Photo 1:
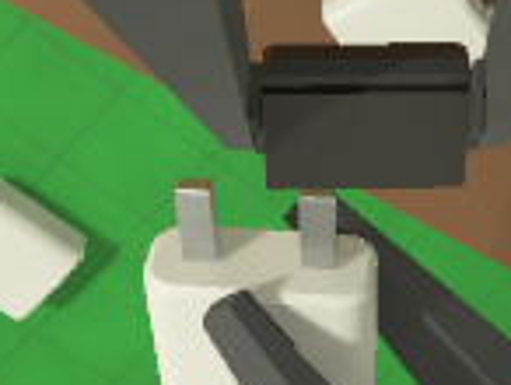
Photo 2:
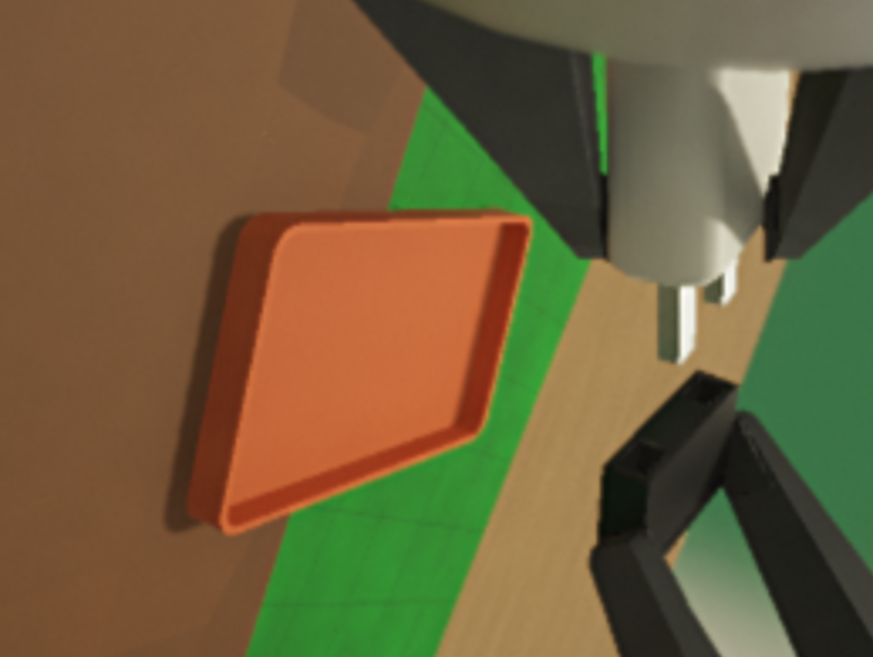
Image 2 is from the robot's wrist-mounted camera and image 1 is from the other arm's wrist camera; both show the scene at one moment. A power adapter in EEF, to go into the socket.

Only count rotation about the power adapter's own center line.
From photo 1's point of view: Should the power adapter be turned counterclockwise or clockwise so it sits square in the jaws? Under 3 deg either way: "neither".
Clockwise
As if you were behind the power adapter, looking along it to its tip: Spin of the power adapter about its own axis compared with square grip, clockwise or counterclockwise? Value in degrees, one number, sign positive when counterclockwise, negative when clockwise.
-22
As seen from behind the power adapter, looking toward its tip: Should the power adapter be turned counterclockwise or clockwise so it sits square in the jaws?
Counterclockwise
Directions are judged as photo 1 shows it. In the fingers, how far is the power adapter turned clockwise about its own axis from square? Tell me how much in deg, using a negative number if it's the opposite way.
-22
